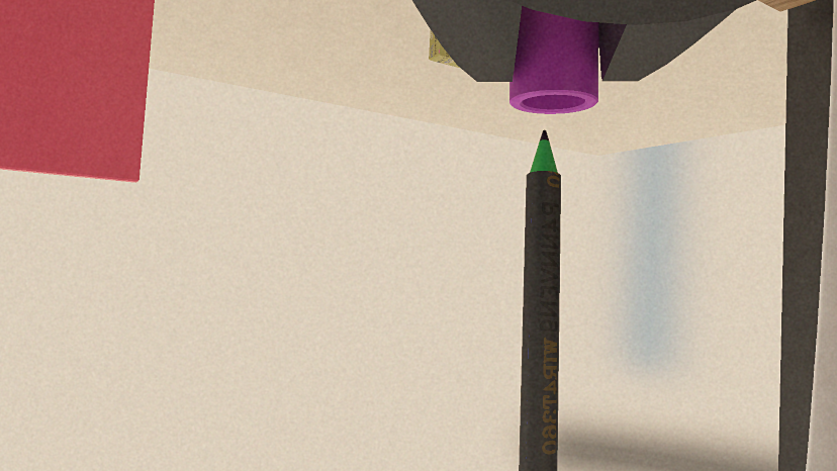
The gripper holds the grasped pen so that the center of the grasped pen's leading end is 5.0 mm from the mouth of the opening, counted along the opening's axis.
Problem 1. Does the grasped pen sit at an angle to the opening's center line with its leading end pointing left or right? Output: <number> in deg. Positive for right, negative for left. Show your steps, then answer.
Leading end at (544, 130)
50 mm back along its center line: (540, 347)
If it were straight, that would be at (542, 344)
The difference has a component of 1.9 px left
At about 4.47 px/mm, that's 1.9 / 4.47 = 0.4 mm
Its rear end leans asin(0.4 / 50) = 0° that way
Answer: 0

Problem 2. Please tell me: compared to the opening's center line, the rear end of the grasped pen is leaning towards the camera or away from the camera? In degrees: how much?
9° towards

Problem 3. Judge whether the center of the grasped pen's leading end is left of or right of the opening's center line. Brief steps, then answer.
Leading end at (544, 130), opening at (553, 103)
Gap along the axis ≈ 5.0 mm
Pushed straight in, it lands at (544, 109)
Its miss has a component of 8.7 px left
Scale that way ≈ 4.35 px/mm
Offset = 8.7 / 4.35 = 2.0 mm
Answer: Left

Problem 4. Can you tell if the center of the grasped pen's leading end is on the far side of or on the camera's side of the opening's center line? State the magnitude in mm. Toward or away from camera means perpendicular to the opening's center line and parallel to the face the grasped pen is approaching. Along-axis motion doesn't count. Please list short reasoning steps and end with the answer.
Leading end at (544, 130), opening at (553, 103)
Gap along the axis ≈ 5.0 mm
Pushed straight in, it lands at (544, 109)
Its miss has a component of 5.4 px away from the camera
Scale that way ≈ 1.09 px/mm
Offset = 5.4 / 1.09 = 5.0 mm
Answer: 5.0 mm to the far side

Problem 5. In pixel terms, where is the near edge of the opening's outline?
(553, 95)
